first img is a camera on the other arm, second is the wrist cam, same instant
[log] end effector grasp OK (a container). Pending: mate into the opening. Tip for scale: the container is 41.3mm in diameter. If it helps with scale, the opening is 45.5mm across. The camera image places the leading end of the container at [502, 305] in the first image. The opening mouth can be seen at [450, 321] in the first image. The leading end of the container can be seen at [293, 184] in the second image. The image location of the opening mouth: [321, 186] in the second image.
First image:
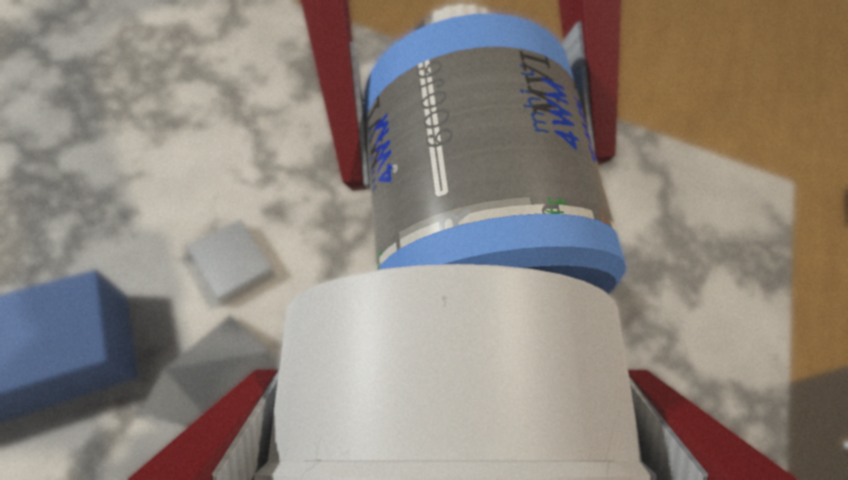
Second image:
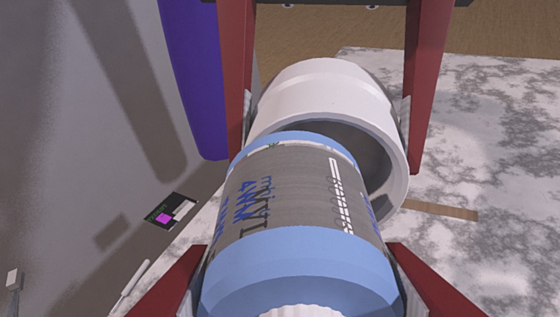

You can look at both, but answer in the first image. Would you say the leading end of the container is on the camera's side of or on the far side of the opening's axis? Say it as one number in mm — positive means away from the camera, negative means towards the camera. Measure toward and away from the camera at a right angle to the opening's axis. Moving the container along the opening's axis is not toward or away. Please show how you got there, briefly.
The first image: leading end at [502, 305], opening at [450, 321]
The second image: leading end at [293, 184], opening at [321, 186]
Let g be the gap along the axis, d the offset away from the first image's camera, and s the offset to the right in the first image
s ≈ 8.9 mm
In the first image it looks 2.6 mm out along the axis: 0.97 g - 0.26 d + 0.01 s = 2.6
In the second image it looks -0.2 mm out along the axis: 0.65 g + 0.75 d - 0.1 s = -0.2
Solving: g = 2.3 mm, d = -1.1 mm
=> -1.1
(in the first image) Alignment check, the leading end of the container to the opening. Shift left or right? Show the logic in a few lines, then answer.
Leading end at [502, 305], opening at [450, 321]
Gap along the axis ≈ 2.3 mm
Pushed straight in, it lands at [503, 318]
Its miss has a component of 53.1 px right
Scale that way ≈ 5.95 px/mm
Offset = 53.1 / 5.95 = 8.9 mm
=> Left
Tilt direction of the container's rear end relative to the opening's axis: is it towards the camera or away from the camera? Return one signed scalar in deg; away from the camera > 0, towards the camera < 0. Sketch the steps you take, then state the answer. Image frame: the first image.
Leading end at [502, 305]
50 mm back along its center line: [461, 72]
If it were straight, that would be at [488, 74]
The difference has a component of 5.3 px towards the camera
At about 3.42 px/mm, that's 5.3 / 3.42 = 1.5 mm
Its rear end leans asin(1.5 / 50) = 2° that way, so its leading end points away from the camera
=> -2
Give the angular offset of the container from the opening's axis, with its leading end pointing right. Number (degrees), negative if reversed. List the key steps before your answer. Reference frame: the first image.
Leading end at [502, 305]
50 mm back along its center line: [461, 72]
If it were straight, that would be at [488, 74]
The difference has a component of 27.0 px left
At about 4.82 px/mm, that's 27.0 / 4.82 = 5.6 mm
Its rear end leans asin(5.6 / 50) = 6° that way, so its leading end points right
=> 6
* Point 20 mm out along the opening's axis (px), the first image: [448, 216]
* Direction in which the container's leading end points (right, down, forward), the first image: [0.11, 0.92, -0.38]
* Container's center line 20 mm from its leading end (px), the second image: [295, 233]
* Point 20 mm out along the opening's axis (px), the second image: [320, 235]
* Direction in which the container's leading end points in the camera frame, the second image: [-0.01, -0.58, 0.82]
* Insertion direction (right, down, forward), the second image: [0.10, -0.59, 0.80]
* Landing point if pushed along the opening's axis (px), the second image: [293, 180]
